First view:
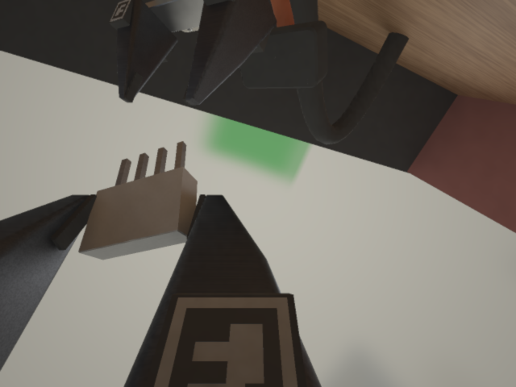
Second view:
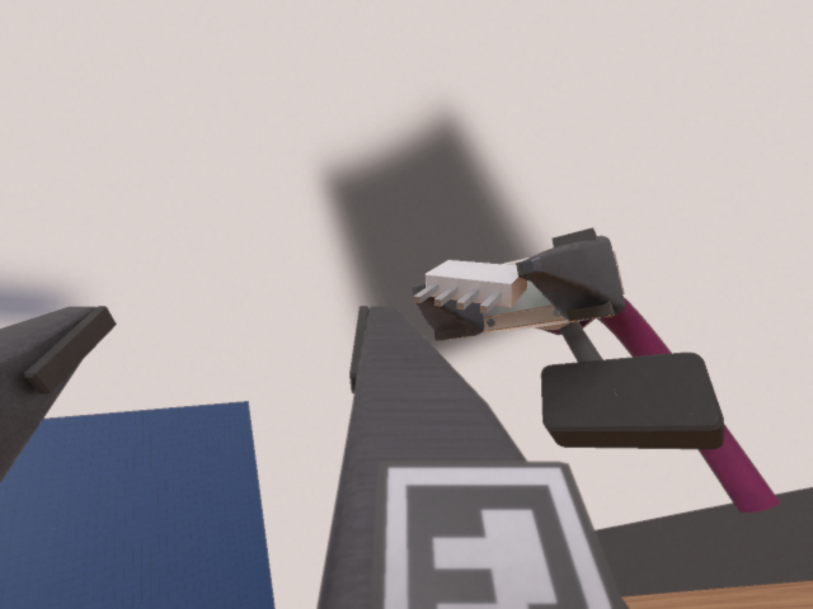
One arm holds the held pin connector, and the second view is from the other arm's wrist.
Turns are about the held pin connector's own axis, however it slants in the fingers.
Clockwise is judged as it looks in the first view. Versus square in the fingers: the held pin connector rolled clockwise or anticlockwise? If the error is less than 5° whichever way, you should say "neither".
anticlockwise
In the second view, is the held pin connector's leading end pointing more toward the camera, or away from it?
toward
